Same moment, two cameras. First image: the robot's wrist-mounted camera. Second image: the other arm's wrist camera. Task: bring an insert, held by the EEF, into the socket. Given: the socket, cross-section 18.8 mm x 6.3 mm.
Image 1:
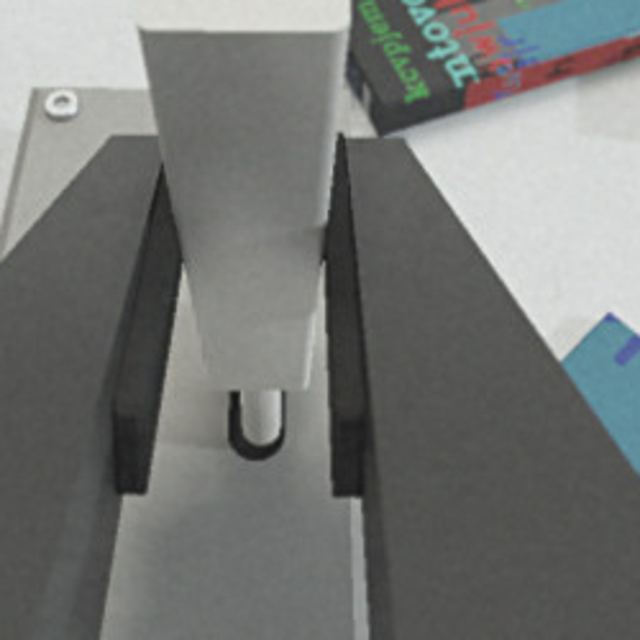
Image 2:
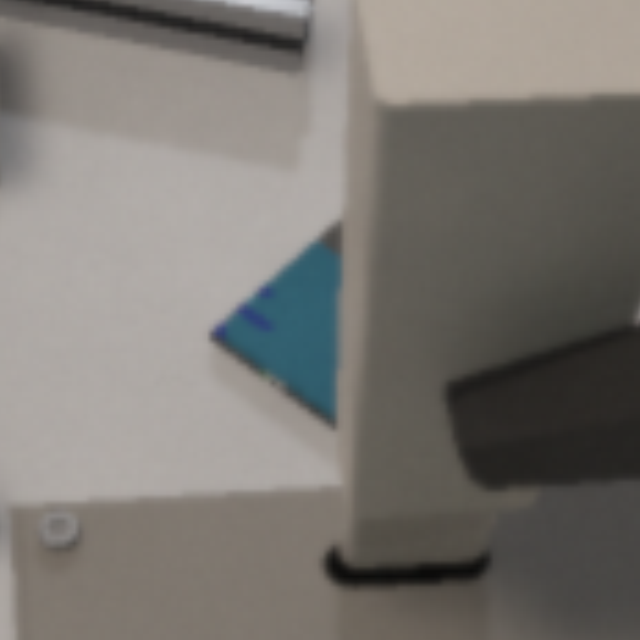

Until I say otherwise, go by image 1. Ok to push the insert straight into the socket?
Yes. It's lined up and straight, so push it straight in.
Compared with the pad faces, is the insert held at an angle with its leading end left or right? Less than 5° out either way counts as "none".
none
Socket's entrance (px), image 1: [258, 376]
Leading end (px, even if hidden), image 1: [262, 374]
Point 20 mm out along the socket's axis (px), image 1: [255, 275]
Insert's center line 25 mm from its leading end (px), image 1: [258, 242]
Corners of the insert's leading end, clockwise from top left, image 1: [248, 311], [280, 311], [278, 443], [243, 443]
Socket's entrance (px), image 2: [406, 561]
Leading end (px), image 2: [412, 549]
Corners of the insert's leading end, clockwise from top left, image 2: [340, 539], [478, 530], [483, 559], [345, 568]
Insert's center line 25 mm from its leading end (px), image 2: [451, 409]
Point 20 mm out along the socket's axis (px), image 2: [436, 453]
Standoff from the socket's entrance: 0.0014 m
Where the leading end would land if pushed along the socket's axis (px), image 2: [410, 556]
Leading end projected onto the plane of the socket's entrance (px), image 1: [262, 381]
